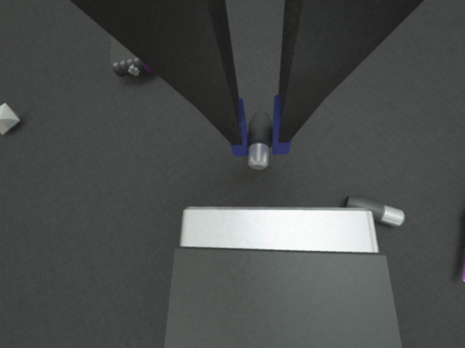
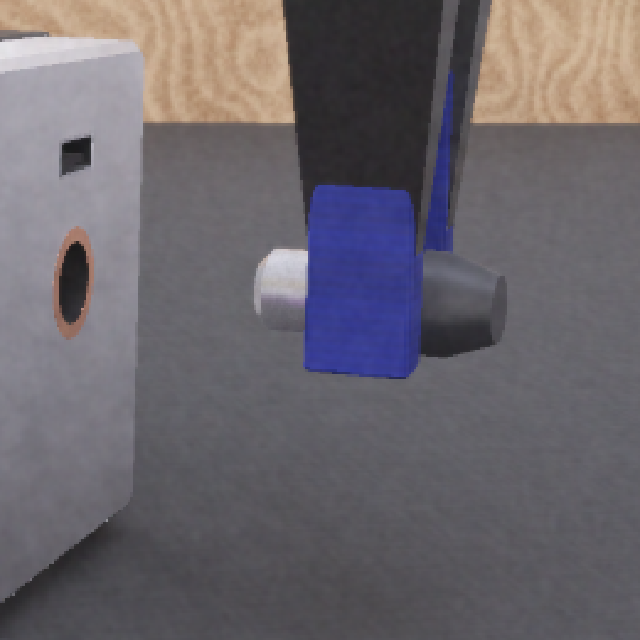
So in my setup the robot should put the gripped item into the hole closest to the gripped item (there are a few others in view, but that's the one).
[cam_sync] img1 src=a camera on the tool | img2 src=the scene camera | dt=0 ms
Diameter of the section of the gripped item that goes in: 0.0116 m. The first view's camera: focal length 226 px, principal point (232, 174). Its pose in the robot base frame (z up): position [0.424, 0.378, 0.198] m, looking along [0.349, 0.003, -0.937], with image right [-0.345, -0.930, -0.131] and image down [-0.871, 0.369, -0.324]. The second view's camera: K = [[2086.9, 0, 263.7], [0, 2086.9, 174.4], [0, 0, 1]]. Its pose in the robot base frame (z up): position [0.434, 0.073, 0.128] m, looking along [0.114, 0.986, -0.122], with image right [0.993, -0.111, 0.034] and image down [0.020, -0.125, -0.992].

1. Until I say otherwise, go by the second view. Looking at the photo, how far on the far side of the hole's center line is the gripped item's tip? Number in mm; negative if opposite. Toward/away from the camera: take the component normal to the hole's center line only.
-1
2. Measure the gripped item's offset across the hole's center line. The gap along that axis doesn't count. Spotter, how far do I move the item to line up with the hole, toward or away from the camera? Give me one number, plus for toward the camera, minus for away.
-1 mm
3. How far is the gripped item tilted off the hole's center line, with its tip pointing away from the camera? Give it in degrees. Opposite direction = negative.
4
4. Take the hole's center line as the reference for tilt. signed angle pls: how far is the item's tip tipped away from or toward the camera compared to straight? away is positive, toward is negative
+4°
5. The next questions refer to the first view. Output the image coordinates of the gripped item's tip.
(257, 167)
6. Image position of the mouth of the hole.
(256, 218)
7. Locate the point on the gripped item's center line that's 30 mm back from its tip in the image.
(261, 121)
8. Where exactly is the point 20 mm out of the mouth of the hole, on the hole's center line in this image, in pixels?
(256, 183)
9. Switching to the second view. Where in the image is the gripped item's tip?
(263, 287)
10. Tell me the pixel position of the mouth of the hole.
(73, 282)
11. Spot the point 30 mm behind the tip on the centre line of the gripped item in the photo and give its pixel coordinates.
(468, 306)
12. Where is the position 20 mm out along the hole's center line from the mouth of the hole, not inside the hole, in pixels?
(203, 293)
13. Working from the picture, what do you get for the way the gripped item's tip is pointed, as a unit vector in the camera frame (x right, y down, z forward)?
[-0.94, -0.07, 0.33]
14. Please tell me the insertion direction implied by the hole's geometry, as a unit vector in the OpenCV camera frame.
[-0.96, -0.07, 0.27]
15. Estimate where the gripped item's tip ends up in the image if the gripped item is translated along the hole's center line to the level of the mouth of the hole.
(72, 272)
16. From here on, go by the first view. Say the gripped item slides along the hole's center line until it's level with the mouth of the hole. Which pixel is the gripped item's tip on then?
(258, 217)
